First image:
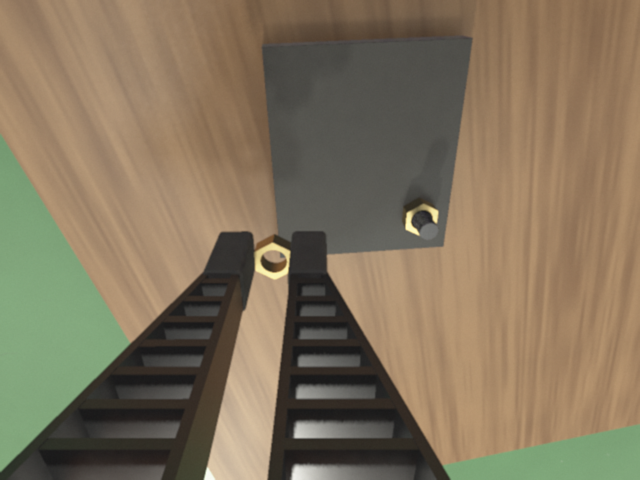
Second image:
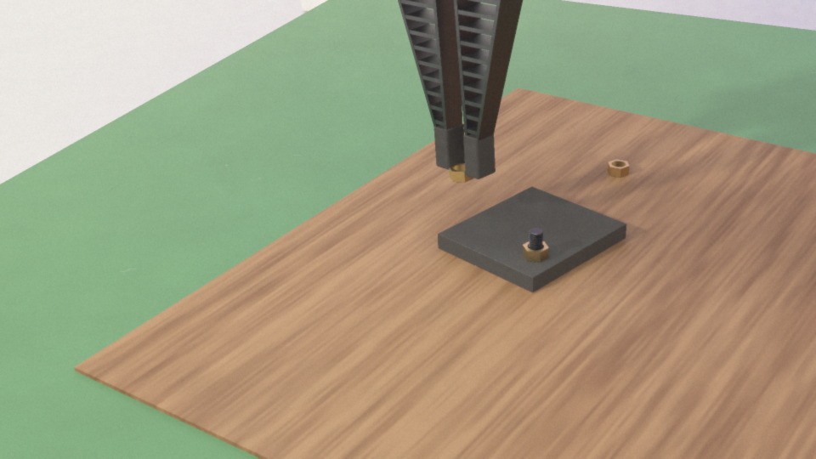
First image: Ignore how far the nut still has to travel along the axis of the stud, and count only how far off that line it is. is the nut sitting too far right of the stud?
no
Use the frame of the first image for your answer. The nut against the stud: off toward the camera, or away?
toward the camera
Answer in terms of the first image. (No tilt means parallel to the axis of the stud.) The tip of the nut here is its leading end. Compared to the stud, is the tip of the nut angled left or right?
Right.
